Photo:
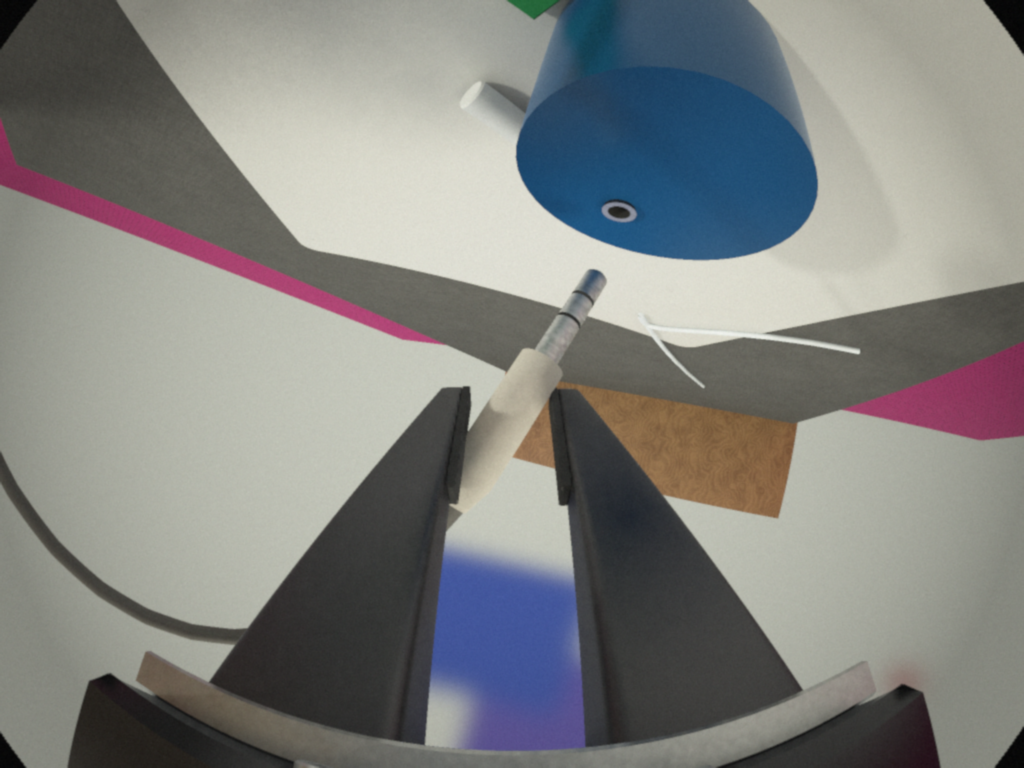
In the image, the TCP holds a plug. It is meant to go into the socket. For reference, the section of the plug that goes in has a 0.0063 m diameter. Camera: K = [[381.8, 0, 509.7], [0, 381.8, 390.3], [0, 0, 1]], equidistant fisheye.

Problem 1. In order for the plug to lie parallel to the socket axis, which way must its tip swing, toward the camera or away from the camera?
toward

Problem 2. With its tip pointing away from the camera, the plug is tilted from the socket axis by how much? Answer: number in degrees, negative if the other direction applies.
+16

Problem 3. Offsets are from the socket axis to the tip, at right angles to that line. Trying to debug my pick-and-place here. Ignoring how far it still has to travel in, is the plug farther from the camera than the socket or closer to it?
Closer

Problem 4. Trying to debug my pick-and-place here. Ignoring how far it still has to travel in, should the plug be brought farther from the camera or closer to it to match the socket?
Farther

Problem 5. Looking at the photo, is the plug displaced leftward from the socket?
Yes
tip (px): (597,275)
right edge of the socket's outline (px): (630,214)
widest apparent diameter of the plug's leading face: 17 px
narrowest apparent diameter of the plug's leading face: 10 px
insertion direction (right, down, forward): [0.22, -0.97, 0.06]
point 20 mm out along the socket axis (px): (610,273)
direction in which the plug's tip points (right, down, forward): [0.53, -0.81, 0.26]
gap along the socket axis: 21.6 mm
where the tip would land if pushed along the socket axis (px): (608,208)
